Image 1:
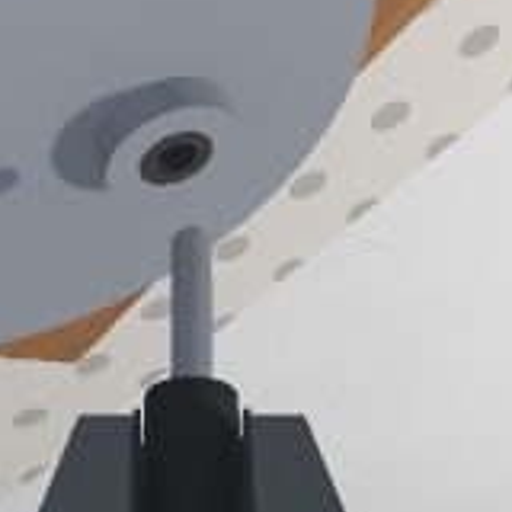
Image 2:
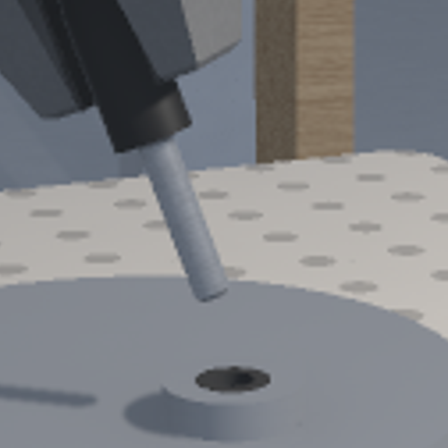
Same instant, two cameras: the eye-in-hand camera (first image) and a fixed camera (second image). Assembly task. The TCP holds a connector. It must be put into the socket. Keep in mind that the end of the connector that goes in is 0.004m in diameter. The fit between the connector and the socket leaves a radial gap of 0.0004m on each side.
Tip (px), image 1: [191, 235]
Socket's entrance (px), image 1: [176, 158]
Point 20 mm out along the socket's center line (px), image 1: [248, 311]
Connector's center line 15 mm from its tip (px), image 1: [191, 368]
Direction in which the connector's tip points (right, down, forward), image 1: [0.00, -0.84, 0.55]
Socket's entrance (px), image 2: [232, 379]
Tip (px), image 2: [214, 296]
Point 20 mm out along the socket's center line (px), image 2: [230, 199]
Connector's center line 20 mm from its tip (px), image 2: [146, 120]
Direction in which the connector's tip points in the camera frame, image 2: [0.35, 0.91, 0.23]
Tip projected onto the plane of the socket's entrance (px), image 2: [215, 379]
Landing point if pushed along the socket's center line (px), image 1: [160, 166]

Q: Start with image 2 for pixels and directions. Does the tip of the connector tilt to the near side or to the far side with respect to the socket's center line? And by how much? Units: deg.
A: 6° to the near side

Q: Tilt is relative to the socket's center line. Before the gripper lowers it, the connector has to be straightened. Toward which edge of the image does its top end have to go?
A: Right

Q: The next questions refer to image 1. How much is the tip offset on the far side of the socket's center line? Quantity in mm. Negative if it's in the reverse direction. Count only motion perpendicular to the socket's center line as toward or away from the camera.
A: 0.1
